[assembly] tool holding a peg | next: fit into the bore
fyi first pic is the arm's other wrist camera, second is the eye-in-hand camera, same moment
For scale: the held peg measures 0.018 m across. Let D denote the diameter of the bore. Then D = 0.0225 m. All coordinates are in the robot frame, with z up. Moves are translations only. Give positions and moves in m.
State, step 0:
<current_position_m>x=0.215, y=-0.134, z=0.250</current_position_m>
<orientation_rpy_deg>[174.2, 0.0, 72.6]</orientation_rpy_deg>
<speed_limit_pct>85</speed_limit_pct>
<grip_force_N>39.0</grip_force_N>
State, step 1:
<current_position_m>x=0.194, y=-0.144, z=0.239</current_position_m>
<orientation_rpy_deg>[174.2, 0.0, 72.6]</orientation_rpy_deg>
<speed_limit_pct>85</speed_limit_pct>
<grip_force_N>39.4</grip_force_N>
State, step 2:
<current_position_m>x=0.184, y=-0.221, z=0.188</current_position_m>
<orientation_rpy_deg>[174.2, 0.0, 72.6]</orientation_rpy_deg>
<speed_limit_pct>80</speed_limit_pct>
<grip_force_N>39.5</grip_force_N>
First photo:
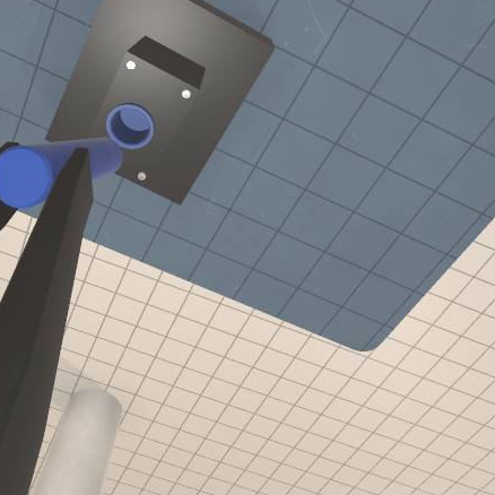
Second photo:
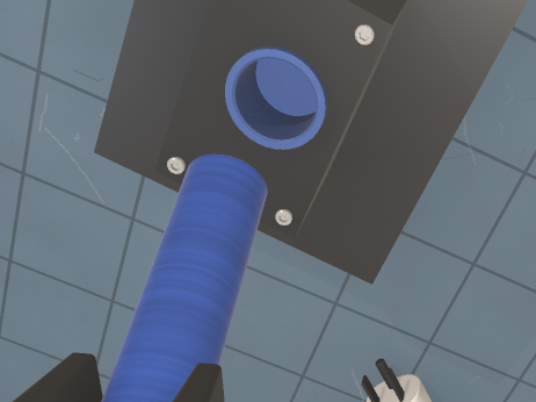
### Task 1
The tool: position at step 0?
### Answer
x=0.215, y=-0.134, z=0.250

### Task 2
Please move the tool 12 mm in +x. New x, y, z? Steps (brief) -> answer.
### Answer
Now at x=0.184, y=-0.221, z=0.188
Move by x=0.012, y=0.000, z=0.000
x: 0.184 + 0.012 = 0.196
y: -0.221 + 0.000 = -0.221
z: 0.188 + 0.000 = 0.188
Answer: x=0.196, y=-0.221, z=0.188
